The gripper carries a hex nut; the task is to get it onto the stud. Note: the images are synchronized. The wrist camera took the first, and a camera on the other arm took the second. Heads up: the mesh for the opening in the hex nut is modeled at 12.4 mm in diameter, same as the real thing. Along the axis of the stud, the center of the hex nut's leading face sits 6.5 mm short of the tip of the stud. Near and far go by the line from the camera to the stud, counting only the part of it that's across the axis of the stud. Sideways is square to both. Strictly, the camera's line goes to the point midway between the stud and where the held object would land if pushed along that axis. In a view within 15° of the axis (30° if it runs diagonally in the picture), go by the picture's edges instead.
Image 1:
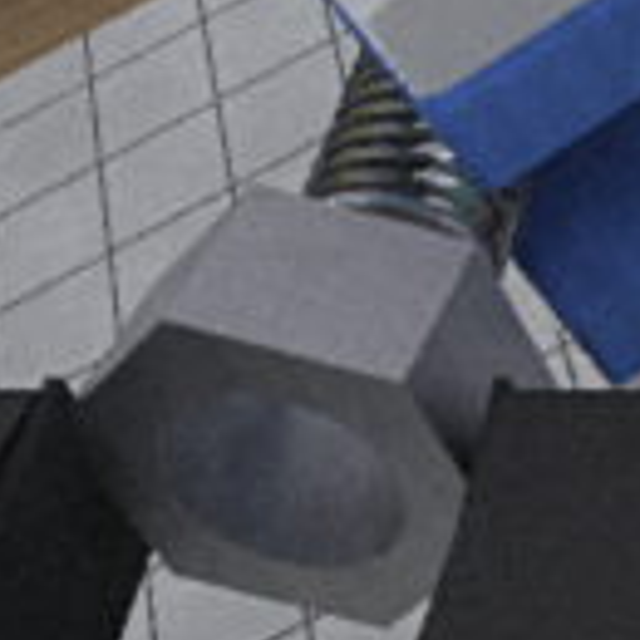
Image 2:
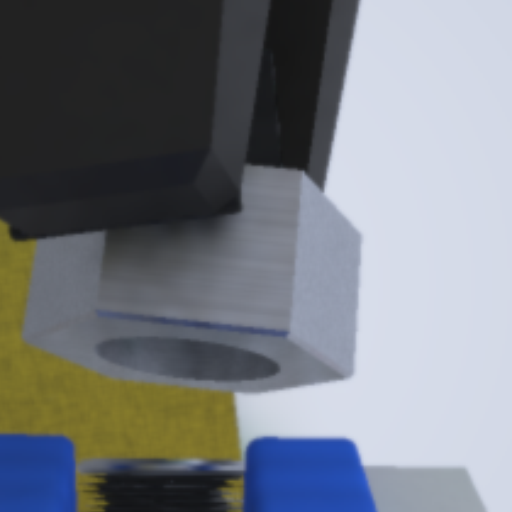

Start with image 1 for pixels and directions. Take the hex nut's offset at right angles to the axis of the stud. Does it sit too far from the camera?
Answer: No.
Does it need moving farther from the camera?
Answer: Yes.
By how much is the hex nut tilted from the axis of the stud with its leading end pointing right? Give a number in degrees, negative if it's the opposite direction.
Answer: 7.8
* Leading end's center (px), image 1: (362, 340)
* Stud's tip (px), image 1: (389, 273)
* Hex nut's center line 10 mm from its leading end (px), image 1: (283, 481)
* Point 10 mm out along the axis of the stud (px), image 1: (341, 412)
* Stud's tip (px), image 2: (163, 460)
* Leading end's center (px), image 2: (186, 360)
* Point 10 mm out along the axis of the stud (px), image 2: (164, 311)
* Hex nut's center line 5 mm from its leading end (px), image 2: (194, 288)
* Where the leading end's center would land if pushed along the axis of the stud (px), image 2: (186, 460)
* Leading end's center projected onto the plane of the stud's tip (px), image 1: (393, 251)
